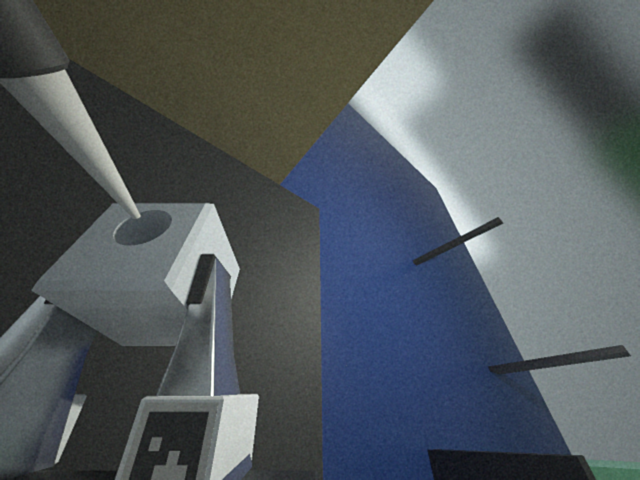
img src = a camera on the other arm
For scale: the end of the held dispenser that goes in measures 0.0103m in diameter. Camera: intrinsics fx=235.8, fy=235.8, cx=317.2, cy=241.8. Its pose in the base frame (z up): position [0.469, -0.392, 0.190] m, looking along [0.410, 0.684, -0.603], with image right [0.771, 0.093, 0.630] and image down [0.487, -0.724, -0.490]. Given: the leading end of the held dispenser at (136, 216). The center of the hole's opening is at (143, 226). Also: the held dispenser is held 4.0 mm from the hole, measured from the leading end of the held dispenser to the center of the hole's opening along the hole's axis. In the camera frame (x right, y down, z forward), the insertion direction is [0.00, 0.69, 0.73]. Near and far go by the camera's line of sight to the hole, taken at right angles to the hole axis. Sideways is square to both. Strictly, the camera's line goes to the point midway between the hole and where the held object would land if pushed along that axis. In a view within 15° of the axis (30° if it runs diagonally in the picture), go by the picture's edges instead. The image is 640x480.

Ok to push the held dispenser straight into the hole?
Yes. It's lined up and straight, so push it straight in.
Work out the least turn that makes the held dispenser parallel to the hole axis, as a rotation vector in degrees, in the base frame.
[0, 0, 0]
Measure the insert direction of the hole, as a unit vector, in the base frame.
[0.63, 0.00, -0.77]
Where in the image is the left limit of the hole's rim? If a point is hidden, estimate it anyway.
(114, 239)
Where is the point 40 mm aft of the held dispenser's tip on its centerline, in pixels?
(13, 48)
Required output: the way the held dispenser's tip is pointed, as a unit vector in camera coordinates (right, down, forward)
[0.00, 0.69, 0.73]
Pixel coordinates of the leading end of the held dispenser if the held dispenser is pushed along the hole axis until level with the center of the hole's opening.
(143, 226)
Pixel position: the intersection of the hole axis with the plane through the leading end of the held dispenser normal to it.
(136, 216)
